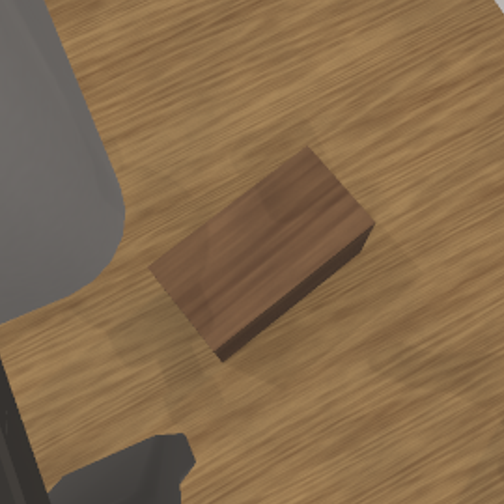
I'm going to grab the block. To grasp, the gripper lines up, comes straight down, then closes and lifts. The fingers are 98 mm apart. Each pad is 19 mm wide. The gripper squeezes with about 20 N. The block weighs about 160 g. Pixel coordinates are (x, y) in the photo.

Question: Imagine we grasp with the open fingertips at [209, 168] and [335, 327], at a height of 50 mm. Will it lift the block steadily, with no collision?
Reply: Yes
